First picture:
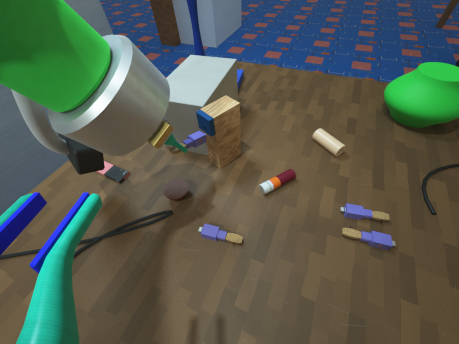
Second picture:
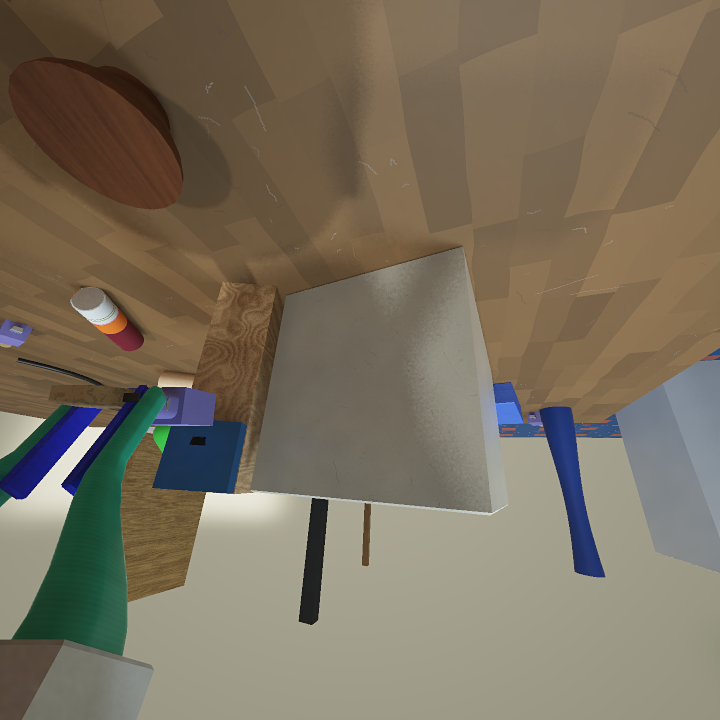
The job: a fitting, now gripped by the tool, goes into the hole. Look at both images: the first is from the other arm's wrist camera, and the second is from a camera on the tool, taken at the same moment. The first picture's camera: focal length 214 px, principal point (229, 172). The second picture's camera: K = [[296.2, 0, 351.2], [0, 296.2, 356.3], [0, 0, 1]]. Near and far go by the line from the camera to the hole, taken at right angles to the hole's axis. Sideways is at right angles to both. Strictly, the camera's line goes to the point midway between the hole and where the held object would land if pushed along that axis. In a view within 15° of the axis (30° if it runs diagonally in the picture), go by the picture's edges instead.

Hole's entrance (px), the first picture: (204, 127)
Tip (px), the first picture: (205, 134)
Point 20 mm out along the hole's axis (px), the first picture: (191, 135)
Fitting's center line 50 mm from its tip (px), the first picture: (171, 151)
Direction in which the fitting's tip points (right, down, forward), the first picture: [0.69, -0.47, 0.55]
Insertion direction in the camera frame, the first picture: [0.74, -0.54, 0.40]
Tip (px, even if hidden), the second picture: (204, 411)
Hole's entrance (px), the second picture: (198, 440)
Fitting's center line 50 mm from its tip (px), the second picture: (70, 393)
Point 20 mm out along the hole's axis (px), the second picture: (166, 431)
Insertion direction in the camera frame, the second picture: [-0.02, 0.40, 0.92]
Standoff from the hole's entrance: 0.5 mm
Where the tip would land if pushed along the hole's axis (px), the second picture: (205, 411)
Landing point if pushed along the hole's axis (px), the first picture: (206, 134)
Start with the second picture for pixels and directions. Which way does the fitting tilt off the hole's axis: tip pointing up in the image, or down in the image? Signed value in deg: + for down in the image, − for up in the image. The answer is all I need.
-9.9
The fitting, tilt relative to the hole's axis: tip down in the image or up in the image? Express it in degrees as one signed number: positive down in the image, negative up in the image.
-9.9
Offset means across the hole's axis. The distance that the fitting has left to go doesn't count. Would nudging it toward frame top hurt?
Yes
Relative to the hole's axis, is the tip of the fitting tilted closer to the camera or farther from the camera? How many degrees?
Closer, 0.8 degrees
